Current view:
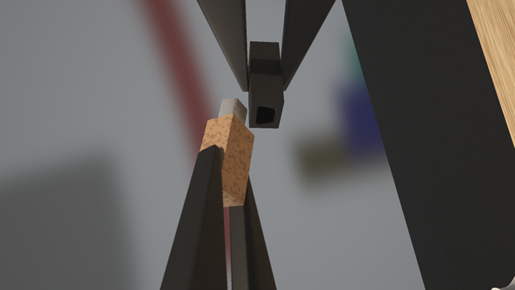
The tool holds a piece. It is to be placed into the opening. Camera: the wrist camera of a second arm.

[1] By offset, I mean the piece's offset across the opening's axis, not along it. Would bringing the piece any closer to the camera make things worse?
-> Yes
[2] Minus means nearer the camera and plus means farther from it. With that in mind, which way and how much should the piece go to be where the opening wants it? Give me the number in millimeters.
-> +9 mm
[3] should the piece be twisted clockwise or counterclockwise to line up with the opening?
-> clockwise
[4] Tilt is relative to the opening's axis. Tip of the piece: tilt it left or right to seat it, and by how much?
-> Left by 9°
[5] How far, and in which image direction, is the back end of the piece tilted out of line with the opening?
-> 9° to the left
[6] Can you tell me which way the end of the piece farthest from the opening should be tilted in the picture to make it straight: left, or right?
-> Right
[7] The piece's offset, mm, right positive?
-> -13 mm
